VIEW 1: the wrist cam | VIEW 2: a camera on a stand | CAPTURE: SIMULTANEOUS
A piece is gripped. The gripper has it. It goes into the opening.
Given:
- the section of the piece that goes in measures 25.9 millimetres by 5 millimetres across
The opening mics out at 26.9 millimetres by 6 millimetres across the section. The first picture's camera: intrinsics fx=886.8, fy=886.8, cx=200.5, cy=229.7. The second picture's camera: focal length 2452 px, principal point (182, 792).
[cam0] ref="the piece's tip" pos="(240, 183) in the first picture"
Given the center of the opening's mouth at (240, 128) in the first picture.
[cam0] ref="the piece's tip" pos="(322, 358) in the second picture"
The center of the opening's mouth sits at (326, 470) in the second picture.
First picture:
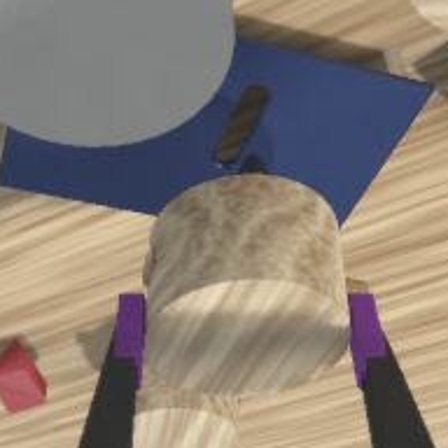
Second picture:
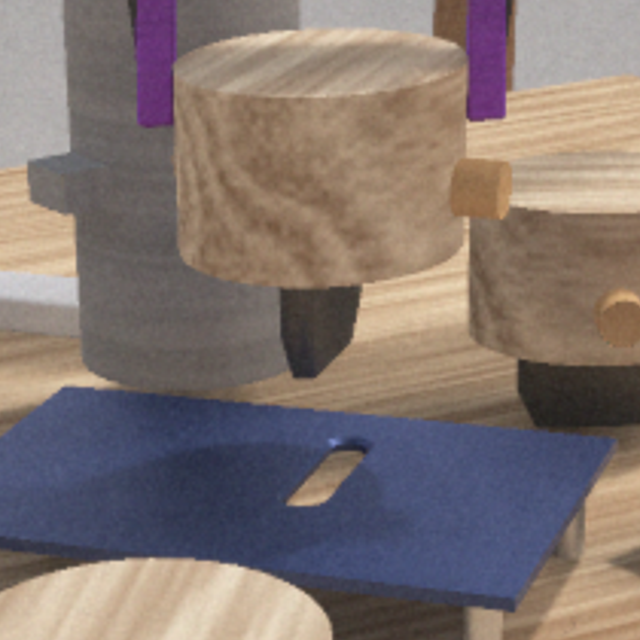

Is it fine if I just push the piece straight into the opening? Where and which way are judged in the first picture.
Yes. It's lined up and straight, so slide it straight in.

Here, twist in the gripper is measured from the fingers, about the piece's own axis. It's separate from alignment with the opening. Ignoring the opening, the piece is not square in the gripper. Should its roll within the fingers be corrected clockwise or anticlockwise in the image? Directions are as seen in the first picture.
Anticlockwise

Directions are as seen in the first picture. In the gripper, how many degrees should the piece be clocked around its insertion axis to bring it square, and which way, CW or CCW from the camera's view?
17° CCW
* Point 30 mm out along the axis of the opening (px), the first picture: (244, 228)
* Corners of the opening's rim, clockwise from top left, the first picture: (247, 85), (273, 91), (234, 168), (211, 163)
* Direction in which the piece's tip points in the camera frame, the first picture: [0.00, -0.78, 0.63]
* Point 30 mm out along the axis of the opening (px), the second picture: (325, 268)
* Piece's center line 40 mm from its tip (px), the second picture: (320, 72)
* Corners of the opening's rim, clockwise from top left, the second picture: (334, 437), (373, 441), (317, 504), (277, 500)
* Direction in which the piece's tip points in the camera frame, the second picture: [0.03, 0.88, 0.48]
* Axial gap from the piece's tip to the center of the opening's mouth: 17.0 mm
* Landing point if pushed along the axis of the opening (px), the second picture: (323, 470)
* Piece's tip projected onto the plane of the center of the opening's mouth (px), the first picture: (238, 129)

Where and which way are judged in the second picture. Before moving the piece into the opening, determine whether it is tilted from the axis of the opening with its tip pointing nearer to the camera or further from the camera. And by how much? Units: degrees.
0°
